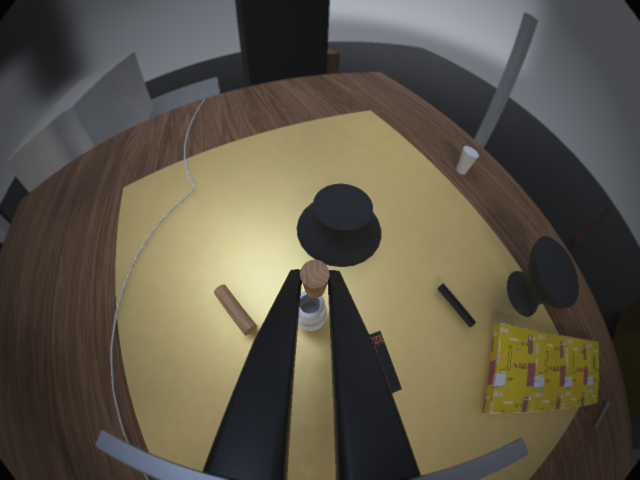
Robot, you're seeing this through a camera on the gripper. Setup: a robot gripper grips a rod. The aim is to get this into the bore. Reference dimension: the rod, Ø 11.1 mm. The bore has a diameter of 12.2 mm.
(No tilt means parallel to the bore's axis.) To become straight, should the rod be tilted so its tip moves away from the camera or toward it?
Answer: It should be tilted so its tip moves toward the camera.
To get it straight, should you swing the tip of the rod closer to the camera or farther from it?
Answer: closer
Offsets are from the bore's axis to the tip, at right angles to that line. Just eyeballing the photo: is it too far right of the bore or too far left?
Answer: It's too far right.
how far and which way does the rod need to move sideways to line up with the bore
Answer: 3.0 mm left
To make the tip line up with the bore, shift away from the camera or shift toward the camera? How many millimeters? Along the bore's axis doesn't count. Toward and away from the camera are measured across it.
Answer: toward, 4.0 mm
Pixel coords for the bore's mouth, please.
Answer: (309, 303)
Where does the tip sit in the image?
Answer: (315, 287)
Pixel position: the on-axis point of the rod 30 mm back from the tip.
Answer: (314, 278)
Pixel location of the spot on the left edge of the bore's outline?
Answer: (299, 303)
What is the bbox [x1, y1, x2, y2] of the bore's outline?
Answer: [299, 294, 320, 313]
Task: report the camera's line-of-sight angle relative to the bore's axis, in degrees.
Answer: 17 degrees
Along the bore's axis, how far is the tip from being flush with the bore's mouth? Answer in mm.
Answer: 15.6 mm
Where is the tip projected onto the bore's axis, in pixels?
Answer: (309, 294)
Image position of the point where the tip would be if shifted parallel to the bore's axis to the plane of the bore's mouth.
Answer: (314, 297)
